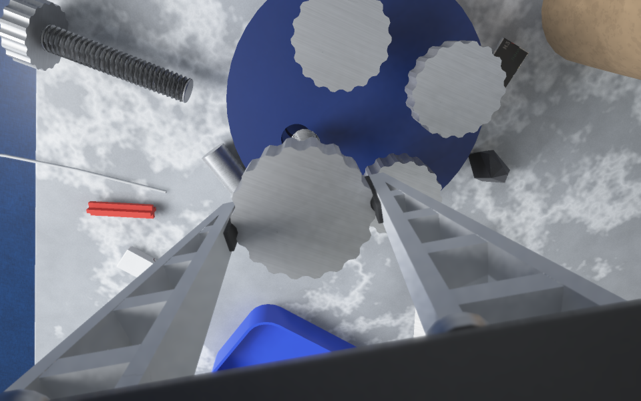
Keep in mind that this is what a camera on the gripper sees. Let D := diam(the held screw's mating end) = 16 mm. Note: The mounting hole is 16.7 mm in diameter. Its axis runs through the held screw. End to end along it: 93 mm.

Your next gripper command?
Tilt the held screw's tail end 4.0 deg to the far side, pivoting on its tip. Move the held screw 4.4 mm left. Then guide it straight in.
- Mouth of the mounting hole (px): (296, 139)
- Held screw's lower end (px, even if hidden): (305, 144)
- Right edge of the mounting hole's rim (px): (312, 140)
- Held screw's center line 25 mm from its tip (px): (304, 156)
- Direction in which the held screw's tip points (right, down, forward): [-0.03, -0.35, 0.93]
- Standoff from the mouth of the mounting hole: 8.1 mm
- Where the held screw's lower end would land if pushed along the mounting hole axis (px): (305, 140)
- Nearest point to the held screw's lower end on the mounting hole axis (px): (296, 143)
